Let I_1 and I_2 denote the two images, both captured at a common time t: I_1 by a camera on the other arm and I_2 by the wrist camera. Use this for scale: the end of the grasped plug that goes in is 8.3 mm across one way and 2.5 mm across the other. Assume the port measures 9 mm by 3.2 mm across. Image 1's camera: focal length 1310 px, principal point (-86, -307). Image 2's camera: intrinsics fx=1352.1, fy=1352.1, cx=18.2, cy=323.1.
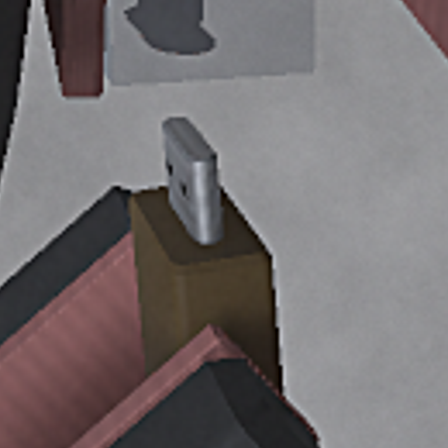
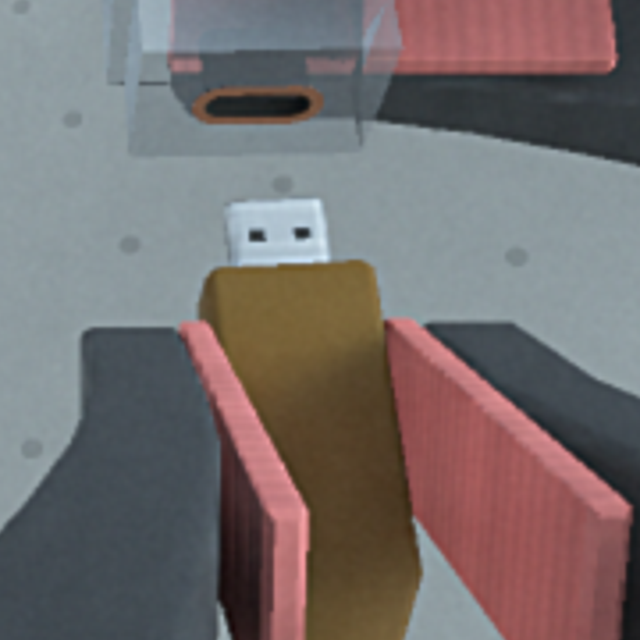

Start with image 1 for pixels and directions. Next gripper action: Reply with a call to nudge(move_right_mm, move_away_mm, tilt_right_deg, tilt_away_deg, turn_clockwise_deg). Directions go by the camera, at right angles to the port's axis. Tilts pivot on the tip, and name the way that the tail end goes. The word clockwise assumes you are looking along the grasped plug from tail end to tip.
nudge(-1.6, 0.0, -5, 0, 1)

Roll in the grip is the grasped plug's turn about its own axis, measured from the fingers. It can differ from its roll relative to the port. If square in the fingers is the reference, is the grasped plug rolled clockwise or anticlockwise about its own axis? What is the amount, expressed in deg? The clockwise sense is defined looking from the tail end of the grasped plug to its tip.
0 degrees
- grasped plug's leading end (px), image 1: (188, 136)
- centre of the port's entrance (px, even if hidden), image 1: (168, 27)
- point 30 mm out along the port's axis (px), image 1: (166, 381)
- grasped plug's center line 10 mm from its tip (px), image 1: (199, 255)
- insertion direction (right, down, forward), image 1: [-0.02, -0.99, -0.11]
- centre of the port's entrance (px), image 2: (258, 105)
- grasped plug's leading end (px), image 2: (272, 204)
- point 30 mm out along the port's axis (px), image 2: (298, 435)
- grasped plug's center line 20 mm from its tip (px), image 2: (302, 437)
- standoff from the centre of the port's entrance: 8.9 mm
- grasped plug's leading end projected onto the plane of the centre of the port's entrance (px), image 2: (261, 115)
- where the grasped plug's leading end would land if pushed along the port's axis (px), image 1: (189, 29)

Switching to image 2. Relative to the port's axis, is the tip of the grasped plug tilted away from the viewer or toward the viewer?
toward
